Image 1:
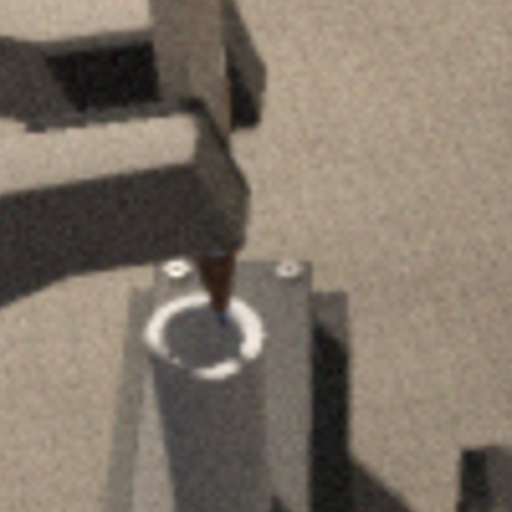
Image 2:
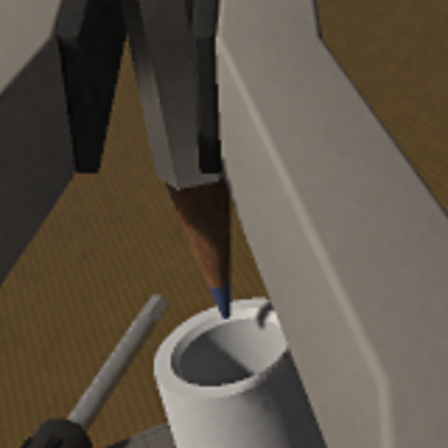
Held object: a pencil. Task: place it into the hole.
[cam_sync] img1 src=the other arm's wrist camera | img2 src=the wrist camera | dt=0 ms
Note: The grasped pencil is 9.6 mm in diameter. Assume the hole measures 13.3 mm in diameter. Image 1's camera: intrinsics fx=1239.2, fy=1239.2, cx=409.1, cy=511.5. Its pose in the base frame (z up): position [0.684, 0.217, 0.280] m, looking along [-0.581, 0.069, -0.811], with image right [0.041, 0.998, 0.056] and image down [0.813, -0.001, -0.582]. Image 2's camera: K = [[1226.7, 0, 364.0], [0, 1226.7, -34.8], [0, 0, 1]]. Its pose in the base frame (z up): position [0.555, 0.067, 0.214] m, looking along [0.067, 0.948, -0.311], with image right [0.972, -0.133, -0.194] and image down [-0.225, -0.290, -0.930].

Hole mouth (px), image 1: (204, 335)
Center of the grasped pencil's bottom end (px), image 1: (222, 326)
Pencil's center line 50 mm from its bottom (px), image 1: (193, 76)
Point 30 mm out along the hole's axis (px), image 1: (188, 192)
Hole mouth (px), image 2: (230, 345)
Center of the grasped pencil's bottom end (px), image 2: (226, 317)
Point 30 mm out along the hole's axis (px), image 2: (171, 127)
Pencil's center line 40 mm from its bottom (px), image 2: (167, 18)
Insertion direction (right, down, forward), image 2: [0.19, 0.93, 0.31]
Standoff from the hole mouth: 2.1 mm
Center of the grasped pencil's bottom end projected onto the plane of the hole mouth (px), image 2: (230, 330)
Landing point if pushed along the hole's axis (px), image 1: (223, 335)

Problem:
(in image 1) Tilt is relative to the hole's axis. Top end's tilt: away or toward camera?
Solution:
toward

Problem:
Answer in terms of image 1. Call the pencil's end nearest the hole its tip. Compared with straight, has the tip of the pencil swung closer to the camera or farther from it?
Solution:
farther
